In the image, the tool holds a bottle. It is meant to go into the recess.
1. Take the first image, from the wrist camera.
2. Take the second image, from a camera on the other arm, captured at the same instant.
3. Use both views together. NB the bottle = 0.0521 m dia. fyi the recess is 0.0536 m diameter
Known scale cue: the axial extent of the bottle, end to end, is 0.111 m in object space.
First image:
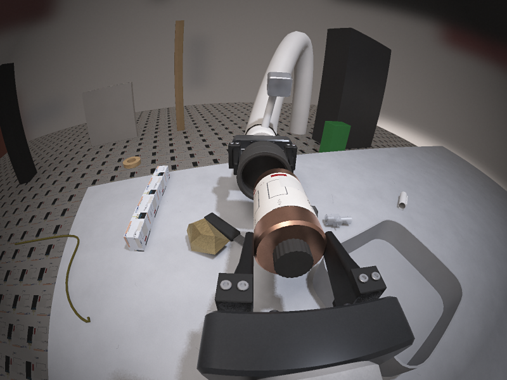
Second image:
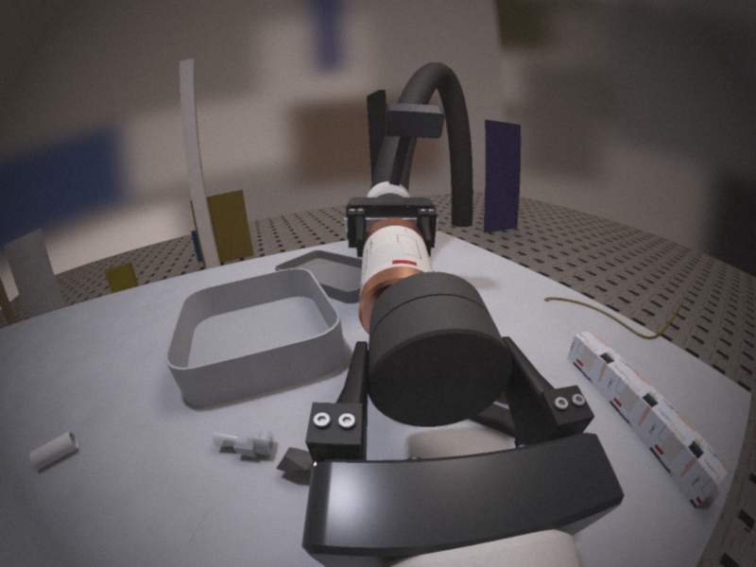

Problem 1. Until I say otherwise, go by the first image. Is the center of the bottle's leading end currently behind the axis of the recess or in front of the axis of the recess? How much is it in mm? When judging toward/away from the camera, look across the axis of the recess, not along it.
Behind, 8.7 mm
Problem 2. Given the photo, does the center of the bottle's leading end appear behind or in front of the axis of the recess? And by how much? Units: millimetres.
Behind, 8.7 mm
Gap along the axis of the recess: 15.5 mm
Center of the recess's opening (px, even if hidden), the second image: [428, 323]
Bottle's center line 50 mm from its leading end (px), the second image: [396, 273]
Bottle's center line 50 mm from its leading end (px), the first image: [283, 214]
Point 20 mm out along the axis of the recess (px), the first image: [265, 186]
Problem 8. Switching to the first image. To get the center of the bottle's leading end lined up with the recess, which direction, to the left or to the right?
Left
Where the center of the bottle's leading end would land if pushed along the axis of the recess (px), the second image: [403, 332]
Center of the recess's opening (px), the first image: [264, 178]
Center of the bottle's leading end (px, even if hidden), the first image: [277, 189]
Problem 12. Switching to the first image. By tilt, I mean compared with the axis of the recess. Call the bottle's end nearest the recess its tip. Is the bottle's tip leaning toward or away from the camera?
It's leaning away from the camera.
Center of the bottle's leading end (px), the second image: [401, 316]
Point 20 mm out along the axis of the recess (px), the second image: [423, 303]
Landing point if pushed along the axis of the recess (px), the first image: [275, 183]
